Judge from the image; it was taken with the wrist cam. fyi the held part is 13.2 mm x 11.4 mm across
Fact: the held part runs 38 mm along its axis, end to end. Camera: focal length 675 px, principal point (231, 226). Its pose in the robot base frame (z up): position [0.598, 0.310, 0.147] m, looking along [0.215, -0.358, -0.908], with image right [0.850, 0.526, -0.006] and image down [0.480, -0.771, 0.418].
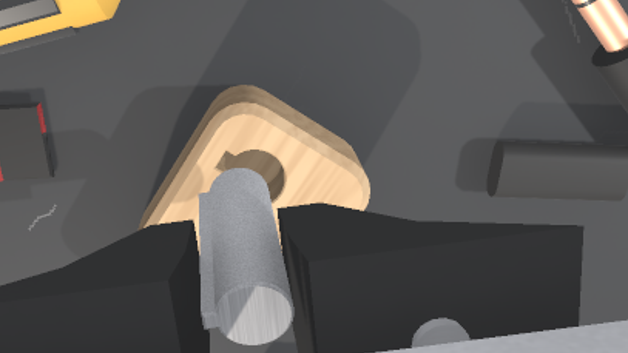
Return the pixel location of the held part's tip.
(238, 193)
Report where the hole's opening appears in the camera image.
(254, 179)
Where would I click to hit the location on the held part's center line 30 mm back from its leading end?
(250, 285)
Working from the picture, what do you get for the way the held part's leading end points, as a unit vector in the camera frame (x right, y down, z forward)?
[-0.05, -0.51, 0.86]
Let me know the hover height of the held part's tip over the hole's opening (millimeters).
10.6 mm
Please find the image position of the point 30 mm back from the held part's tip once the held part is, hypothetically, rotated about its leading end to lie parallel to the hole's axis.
(239, 268)
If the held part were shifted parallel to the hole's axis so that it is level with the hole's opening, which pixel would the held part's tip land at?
(238, 174)
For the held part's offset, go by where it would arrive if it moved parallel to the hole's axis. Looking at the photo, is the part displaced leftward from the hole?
Yes
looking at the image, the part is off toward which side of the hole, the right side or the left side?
the left side
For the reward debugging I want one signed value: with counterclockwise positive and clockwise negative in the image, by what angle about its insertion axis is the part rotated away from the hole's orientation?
39°
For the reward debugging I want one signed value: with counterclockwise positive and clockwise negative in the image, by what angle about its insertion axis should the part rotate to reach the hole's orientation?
-39°
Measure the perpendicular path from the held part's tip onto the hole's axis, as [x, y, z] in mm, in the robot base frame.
[3.3, 0.8, 0.0]
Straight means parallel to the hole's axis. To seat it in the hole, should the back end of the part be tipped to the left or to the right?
left
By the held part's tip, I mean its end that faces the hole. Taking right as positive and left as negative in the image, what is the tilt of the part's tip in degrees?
-3°
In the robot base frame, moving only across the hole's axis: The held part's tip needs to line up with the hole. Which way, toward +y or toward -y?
+y
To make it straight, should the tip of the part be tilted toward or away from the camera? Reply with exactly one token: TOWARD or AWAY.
AWAY
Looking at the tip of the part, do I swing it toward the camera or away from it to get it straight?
Away
